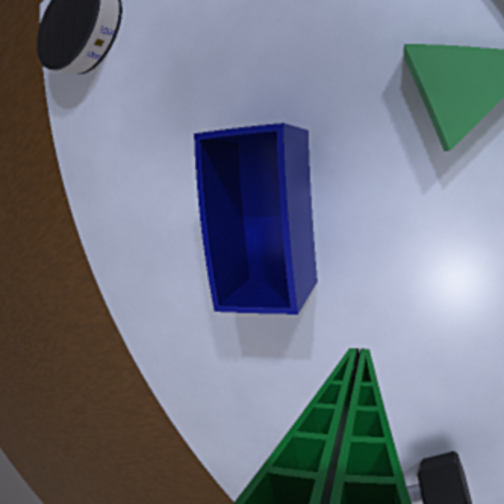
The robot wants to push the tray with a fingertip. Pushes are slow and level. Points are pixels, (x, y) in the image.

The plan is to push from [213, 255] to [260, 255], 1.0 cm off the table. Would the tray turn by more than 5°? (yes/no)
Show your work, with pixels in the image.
In the image, it goes mostly right.
The center of mass is at [262, 214]. Projected to the push's height, it's at [269, 211].
The push's line passes below the center of mass.
Pushing right, below the center of mass, turns it counterclockwise.
Answer: yes
